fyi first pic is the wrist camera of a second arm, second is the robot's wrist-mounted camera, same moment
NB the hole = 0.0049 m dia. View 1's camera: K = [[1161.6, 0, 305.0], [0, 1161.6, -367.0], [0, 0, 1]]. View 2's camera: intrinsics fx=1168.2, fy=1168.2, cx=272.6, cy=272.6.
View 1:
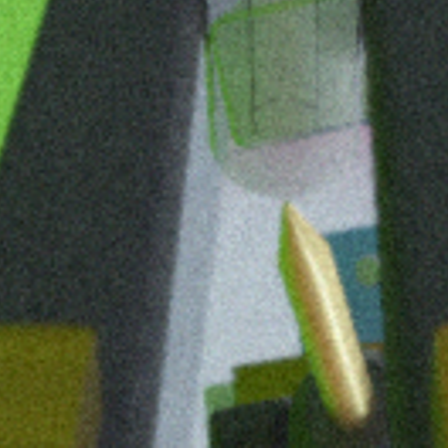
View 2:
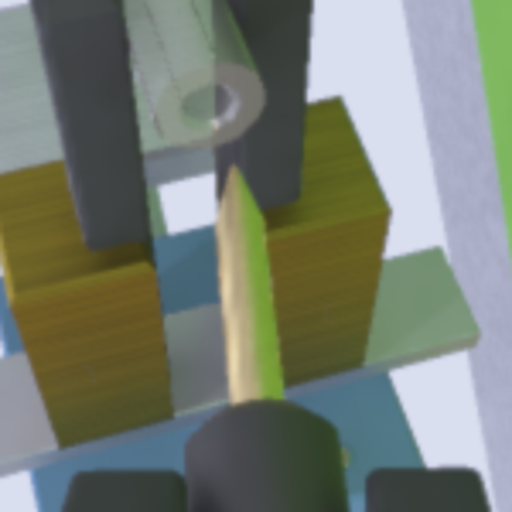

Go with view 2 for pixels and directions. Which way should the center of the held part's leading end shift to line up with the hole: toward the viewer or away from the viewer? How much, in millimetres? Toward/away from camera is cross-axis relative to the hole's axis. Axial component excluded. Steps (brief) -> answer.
Tip at (233, 168), hole at (209, 107)
Gap along the axis ≈ 8.7 mm
Pushed straight in, it lands at (209, 106)
Its miss has a component of 1.2 px toward the viewer
Scale that way ≈ 7.01 px/mm
Offset = 1.2 / 7.01 = 0.2 mm
Answer: away, 0.2 mm
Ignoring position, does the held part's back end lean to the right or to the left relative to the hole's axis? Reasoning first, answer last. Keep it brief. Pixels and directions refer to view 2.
Tip at (233, 168)
30 mm back along its center line: (262, 447)
If it were straight, that would be at (336, 433)
The difference has a component of 74.6 px to the left
At about 12.44 px/mm, that's 74.6 / 12.44 = 6.0 mm
Its back end leans asin(6.0 / 30) = 12° that way, so its tip points to the right
Answer: left
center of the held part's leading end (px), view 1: (285, 204)
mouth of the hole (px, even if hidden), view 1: (284, 131)
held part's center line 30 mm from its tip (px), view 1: (355, 417)
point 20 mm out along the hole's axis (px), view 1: (286, 294)
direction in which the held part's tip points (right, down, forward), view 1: [-0.20, -0.87, -0.45]
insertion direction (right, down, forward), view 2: [-0.30, -0.76, 0.57]
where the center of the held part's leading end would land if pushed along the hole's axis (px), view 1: (284, 129)
